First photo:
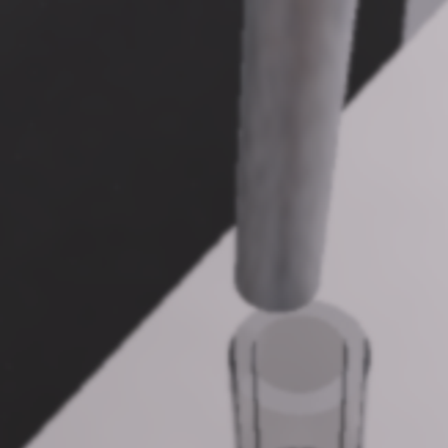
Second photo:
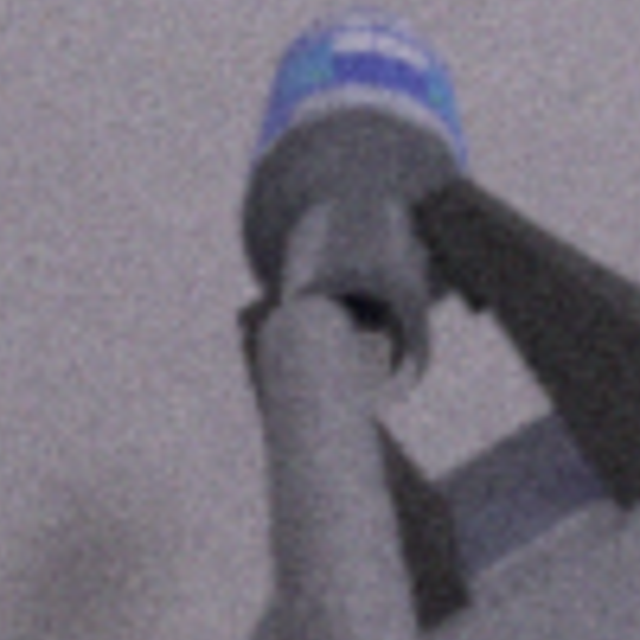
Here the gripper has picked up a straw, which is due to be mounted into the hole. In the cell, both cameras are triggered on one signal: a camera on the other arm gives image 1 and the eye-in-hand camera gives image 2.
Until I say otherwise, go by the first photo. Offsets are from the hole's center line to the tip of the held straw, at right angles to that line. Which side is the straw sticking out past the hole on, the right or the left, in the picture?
left
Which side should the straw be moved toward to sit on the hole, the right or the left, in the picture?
right
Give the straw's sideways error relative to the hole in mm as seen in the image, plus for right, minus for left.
-2.7 mm
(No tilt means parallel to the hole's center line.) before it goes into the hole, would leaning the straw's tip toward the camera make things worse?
no
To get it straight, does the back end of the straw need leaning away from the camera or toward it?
Away from the camera
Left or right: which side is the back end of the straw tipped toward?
Right
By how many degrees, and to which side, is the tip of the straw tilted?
4° to the left
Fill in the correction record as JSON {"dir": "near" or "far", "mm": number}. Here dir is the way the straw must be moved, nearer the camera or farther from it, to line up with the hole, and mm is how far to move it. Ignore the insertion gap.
{"dir": "near", "mm": 4.9}
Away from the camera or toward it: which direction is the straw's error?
Away from the camera.
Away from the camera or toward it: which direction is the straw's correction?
Toward the camera.
